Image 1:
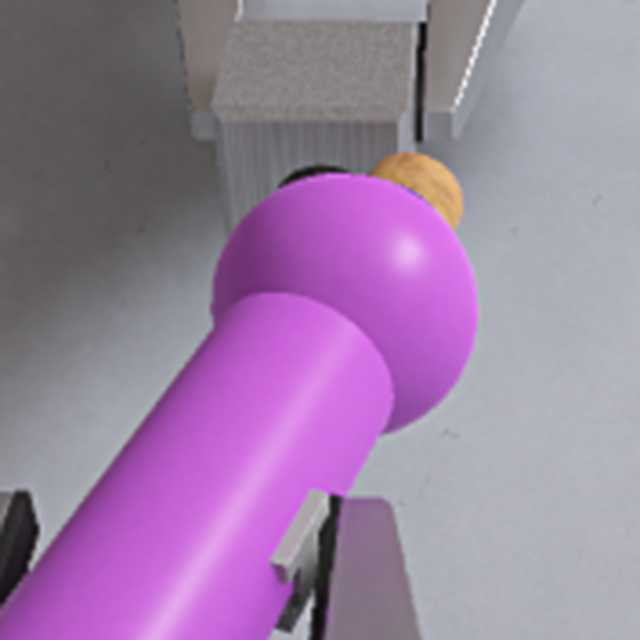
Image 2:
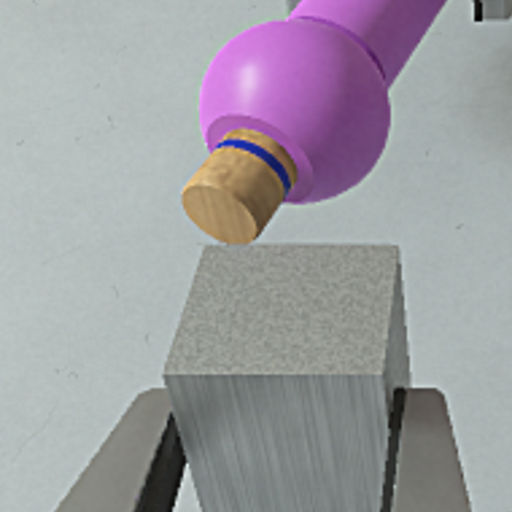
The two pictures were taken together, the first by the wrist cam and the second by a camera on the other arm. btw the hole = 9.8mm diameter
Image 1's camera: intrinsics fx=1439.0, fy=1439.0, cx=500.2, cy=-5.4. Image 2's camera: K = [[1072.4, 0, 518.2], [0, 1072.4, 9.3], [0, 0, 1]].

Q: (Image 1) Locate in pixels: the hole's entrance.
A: (323, 203)

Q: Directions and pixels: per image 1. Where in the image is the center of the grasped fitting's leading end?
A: (417, 193)

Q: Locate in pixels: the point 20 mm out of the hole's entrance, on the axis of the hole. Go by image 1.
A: (303, 353)

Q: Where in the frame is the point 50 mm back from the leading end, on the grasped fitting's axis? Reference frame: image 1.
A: (133, 632)

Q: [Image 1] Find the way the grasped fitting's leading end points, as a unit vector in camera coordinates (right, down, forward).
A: [0.31, -0.44, 0.84]

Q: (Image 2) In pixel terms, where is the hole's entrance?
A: (307, 314)

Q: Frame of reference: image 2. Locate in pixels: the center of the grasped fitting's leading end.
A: (219, 215)

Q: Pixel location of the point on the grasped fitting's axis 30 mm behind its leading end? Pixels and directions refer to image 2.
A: (346, 42)

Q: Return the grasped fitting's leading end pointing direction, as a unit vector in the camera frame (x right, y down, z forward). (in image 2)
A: [-0.33, 0.58, -0.74]

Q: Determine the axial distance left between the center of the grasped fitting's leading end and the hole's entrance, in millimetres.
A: 7.0 mm

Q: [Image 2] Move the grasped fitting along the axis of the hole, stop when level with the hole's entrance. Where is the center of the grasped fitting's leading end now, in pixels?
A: (202, 265)

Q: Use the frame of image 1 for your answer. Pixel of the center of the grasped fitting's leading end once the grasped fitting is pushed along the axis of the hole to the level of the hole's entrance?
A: (419, 146)

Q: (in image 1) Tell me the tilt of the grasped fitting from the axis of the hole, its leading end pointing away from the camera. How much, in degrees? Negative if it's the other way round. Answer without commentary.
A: 2

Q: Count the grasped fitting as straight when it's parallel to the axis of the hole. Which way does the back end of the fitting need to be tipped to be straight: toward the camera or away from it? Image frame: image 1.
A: The back end needs to be tipped away from the camera.

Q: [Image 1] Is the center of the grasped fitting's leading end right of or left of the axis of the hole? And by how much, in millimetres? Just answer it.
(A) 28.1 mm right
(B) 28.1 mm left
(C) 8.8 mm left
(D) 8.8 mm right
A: D

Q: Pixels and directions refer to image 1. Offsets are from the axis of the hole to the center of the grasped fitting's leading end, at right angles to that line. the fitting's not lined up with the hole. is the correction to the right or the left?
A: to the left

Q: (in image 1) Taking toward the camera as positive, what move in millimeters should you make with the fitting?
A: -8.1 mm
